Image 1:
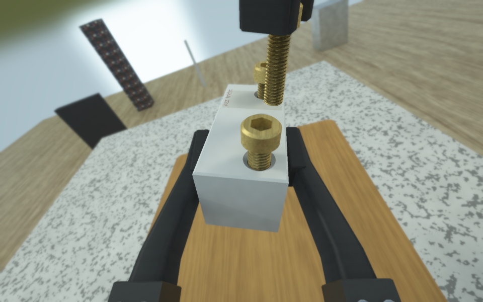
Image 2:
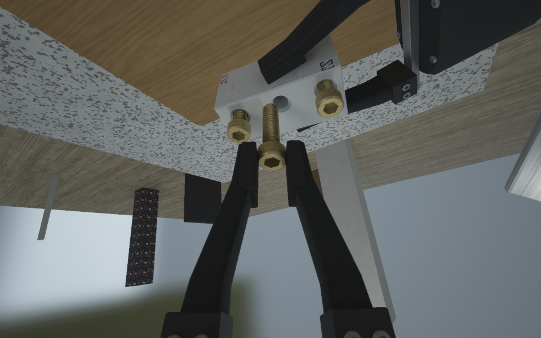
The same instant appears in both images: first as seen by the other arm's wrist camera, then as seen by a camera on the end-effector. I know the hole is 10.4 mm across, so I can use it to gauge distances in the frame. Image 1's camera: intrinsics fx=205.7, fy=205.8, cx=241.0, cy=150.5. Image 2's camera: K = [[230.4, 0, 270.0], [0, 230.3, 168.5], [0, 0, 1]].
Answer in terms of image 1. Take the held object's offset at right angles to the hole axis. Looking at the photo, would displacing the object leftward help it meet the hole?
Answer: Yes
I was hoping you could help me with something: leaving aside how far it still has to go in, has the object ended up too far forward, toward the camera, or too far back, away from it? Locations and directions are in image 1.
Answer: back
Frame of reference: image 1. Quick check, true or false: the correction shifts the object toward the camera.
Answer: True
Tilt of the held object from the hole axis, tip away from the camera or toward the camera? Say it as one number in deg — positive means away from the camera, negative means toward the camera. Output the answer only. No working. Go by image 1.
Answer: 0
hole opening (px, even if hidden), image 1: [262, 120]
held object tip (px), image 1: [273, 101]
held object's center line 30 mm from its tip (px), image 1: [279, 38]
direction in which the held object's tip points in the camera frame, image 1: [0.02, 0.74, 0.68]
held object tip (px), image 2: [270, 109]
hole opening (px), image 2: [280, 104]
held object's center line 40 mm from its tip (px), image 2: [271, 159]
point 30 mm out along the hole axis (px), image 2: [282, 136]
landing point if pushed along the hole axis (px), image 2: [270, 101]
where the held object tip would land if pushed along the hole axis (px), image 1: [271, 115]
